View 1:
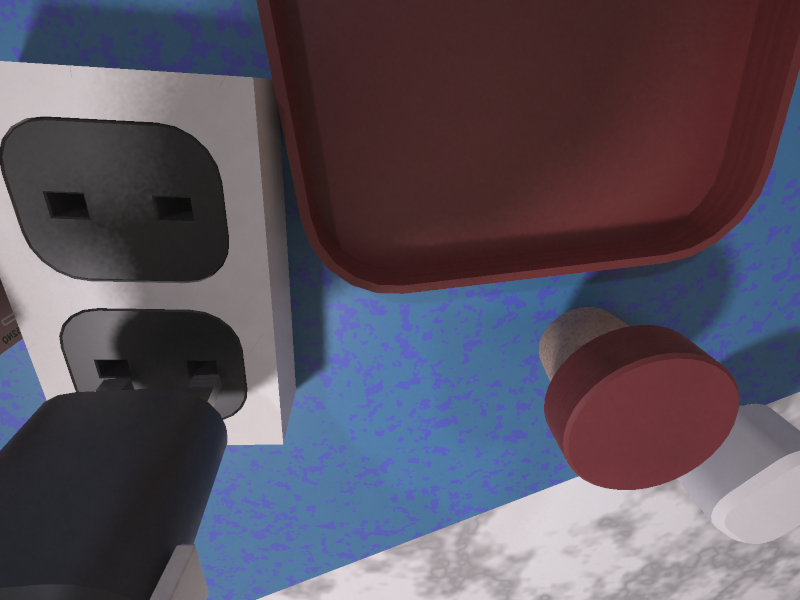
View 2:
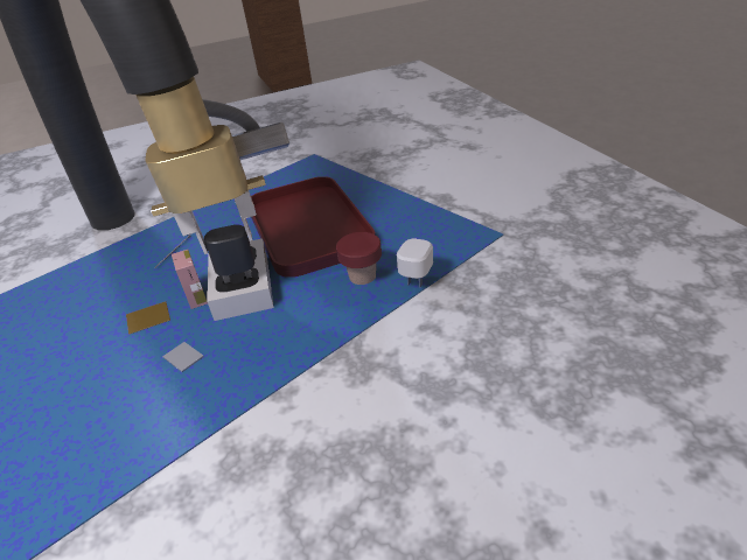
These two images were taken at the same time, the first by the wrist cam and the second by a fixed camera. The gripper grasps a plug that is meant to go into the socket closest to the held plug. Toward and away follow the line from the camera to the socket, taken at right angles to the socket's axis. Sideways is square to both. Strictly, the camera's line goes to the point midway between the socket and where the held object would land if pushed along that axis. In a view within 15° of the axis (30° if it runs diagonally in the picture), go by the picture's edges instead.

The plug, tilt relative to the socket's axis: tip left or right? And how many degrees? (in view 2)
1° left
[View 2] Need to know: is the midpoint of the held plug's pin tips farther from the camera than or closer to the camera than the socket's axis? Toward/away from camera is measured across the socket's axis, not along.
closer
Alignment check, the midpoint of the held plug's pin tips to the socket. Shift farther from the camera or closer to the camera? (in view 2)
farther
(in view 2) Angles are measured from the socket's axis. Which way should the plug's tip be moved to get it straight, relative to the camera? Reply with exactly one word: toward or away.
toward
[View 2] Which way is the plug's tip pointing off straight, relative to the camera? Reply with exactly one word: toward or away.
away
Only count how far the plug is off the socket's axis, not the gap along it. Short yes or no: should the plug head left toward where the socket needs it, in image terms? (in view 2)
Yes
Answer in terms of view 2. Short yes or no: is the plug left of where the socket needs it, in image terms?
No
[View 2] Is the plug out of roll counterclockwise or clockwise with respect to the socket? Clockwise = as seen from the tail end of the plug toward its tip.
counterclockwise
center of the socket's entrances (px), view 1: (158, 369)
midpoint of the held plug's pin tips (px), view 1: (165, 381)
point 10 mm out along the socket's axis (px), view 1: (139, 393)
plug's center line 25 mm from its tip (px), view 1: (118, 459)
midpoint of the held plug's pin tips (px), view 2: (238, 279)
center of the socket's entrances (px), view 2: (237, 279)
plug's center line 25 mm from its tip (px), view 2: (233, 260)
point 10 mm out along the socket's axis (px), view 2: (234, 271)
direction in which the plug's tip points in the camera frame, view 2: [0.06, 0.76, 0.65]
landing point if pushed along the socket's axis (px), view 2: (239, 280)
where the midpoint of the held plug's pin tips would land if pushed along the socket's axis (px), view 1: (167, 377)
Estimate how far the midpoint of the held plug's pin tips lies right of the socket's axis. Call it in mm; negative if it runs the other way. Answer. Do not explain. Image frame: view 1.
3.2
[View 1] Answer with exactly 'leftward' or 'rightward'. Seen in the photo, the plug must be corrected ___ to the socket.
leftward
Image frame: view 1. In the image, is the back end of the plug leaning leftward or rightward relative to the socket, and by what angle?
Rightward, 3°
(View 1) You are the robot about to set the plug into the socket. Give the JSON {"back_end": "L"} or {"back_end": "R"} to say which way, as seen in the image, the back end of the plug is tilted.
{"back_end": "R"}
